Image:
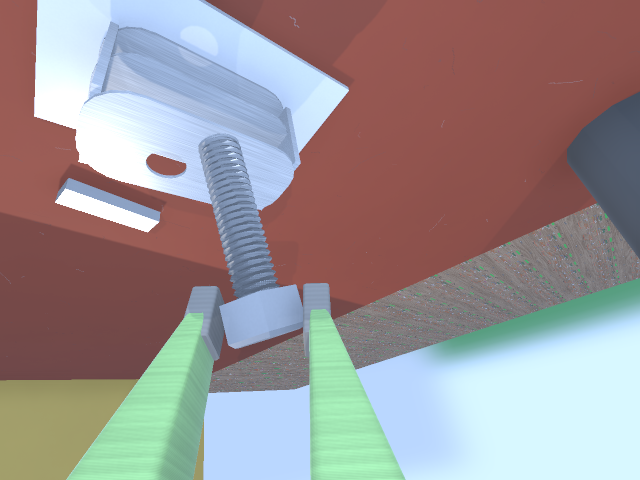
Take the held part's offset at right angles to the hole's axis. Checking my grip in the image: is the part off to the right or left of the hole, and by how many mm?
Right, 19.6 mm
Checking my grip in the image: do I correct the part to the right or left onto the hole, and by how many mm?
Left, 19.6 mm
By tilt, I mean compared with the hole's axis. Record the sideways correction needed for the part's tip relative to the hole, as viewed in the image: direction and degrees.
Right, 12.8°
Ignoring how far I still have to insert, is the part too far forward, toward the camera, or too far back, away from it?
It's too far forward.
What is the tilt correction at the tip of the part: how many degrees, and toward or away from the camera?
11.8° away from the camera
